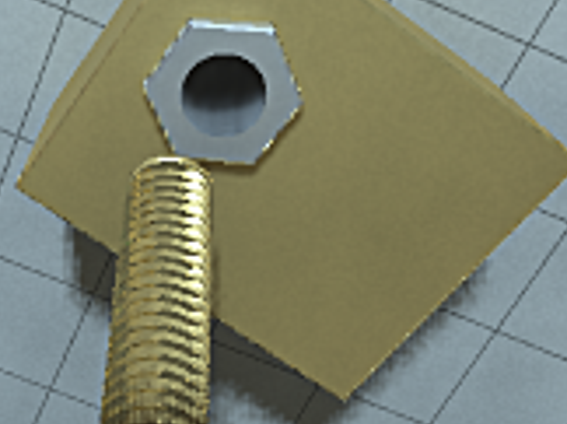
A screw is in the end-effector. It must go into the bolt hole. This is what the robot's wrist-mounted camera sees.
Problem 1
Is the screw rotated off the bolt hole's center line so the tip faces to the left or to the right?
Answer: right

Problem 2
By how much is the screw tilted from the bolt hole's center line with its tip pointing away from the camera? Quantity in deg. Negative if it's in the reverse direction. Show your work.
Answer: If it were straight, the screw would be seen about 21° from end-on
It's seen about 41° from end-on
Its rear end leans 41 - 21 = 20° further from the camera, so its tip points nearer to the camera
So: -20

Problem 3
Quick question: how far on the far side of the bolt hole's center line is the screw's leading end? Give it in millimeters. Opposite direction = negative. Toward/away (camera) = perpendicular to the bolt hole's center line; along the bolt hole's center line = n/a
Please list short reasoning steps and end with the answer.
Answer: Tip at (170, 186), bolt hole at (223, 96)
Gap along the axis ≈ 13.3 mm
Pushed straight in, it lands at (172, 148)
Its miss has a component of 49.7 px further from the camera
Scale that way ≈ 7.71 px/mm
Offset = 49.7 / 7.71 = 6.4 mm
So: 6.4

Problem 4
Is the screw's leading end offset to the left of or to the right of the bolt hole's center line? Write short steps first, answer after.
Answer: Tip at (170, 186), bolt hole at (223, 96)
Gap along the axis ≈ 13.3 mm
Pushed straight in, it lands at (172, 148)
Its miss has a component of 52.8 px to the left
Scale that way ≈ 8.05 px/mm
Offset = 52.8 / 8.05 = 6.6 mm
So: left
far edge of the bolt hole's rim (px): (224, 137)
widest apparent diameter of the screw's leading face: 84 px
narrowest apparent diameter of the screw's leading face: 63 px
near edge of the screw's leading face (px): (167, 153)
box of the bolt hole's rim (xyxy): [180, 53, 266, 137]
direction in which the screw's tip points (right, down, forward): [0.10, -0.71, 0.70]
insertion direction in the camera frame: [0.09, -0.43, 0.90]
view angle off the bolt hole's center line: 16°
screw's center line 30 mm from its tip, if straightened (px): (163, 316)
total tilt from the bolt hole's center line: 20°
